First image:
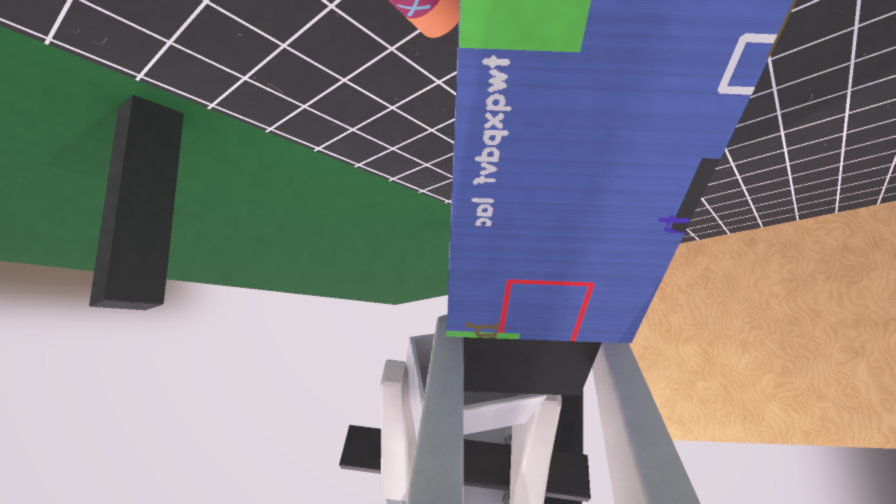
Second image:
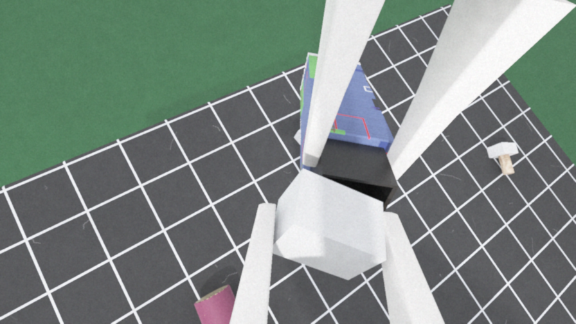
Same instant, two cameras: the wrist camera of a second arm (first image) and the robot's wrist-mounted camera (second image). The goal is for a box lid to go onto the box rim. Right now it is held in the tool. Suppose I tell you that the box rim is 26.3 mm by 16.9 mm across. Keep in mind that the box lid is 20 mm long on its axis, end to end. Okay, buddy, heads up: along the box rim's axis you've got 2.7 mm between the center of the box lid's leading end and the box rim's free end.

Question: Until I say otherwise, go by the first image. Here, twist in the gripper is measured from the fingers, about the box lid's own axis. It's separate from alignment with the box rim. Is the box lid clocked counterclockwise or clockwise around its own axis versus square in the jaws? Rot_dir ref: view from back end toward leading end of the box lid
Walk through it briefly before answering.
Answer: Across its leading end, its midline runs from [415, 374] to [534, 356]
Square in the fingers, that would run from [415, 354] to [537, 375]
So it's rolled about 19° clockwise
So: Clockwise
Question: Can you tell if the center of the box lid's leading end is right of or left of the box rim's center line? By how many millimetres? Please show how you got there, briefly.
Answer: Leading end at [476, 365], box rim at [516, 360]
Gap along the axis ≈ 2.7 mm
Pushed straight on, it lands at [477, 358]
Its miss has a component of 38.7 px left
Scale that way ≈ 4.37 px/mm
Offset = 38.7 / 4.37 = 8.9 mm
So: Left, 8.9 mm
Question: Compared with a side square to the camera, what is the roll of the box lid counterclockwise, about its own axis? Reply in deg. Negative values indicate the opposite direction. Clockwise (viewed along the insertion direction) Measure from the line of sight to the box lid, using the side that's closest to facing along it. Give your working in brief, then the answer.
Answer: Across its leading end, its midline runs from [415, 374] to [534, 356]
Square to the camera, that would run from [421, 340] to [534, 391]
So it's rolled about 35° clockwise
So: -35
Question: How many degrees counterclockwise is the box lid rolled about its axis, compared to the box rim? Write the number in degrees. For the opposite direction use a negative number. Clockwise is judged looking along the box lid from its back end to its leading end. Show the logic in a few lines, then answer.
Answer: Across its leading end, its midline runs from [415, 374] to [534, 356]
Matched to the box rim, that would run from [415, 359] to [537, 370]
So it's rolled about 14° clockwise
So: -14
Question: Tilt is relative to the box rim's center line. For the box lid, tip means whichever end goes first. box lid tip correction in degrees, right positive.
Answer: -8
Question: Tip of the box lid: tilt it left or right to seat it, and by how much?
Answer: Left by 8°
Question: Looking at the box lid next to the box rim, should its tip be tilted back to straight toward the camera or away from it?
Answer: Its tip should be tilted back away from the camera.
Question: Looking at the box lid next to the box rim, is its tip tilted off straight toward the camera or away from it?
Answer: Its tip is tilted off toward the camera.
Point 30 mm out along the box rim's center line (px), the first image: [502, 425]
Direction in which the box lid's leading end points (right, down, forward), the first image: [0.12, -0.61, -0.79]
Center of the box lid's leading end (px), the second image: [328, 200]
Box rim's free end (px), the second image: [353, 198]
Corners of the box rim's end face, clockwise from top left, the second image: [322, 173], [398, 186], [380, 219], [311, 208]
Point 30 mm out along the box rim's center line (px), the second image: [368, 277]
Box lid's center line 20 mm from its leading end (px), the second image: [323, 255]
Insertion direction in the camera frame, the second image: [0.04, -0.61, 0.79]
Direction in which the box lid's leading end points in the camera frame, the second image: [0.16, -0.72, 0.67]
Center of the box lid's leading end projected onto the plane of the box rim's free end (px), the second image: [328, 194]
